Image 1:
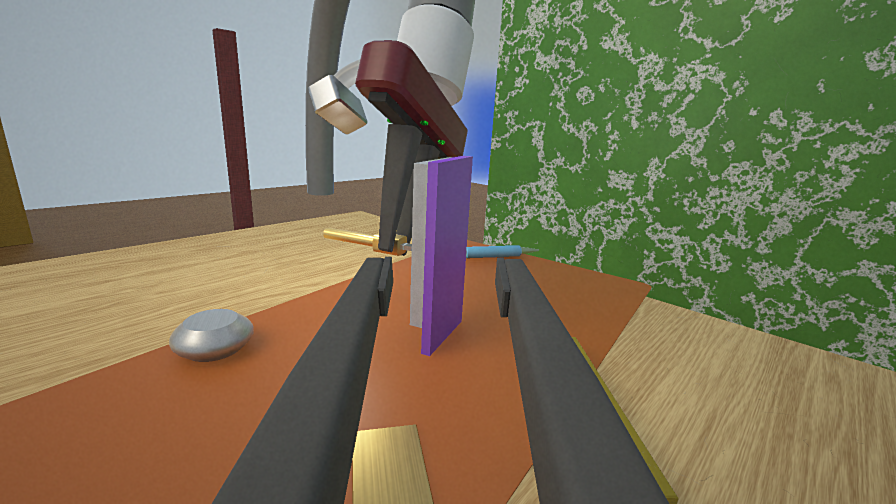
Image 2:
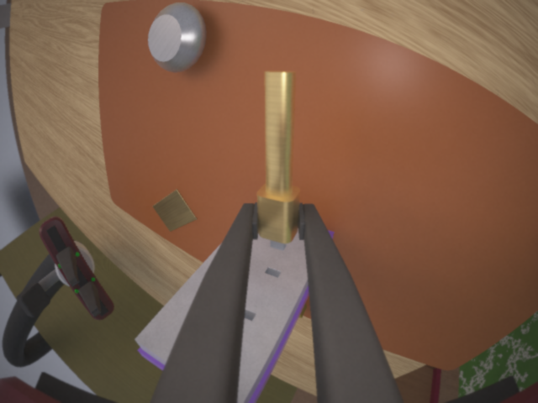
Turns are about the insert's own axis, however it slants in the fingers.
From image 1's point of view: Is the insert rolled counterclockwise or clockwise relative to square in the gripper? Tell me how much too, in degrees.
Counterclockwise, 22 deg
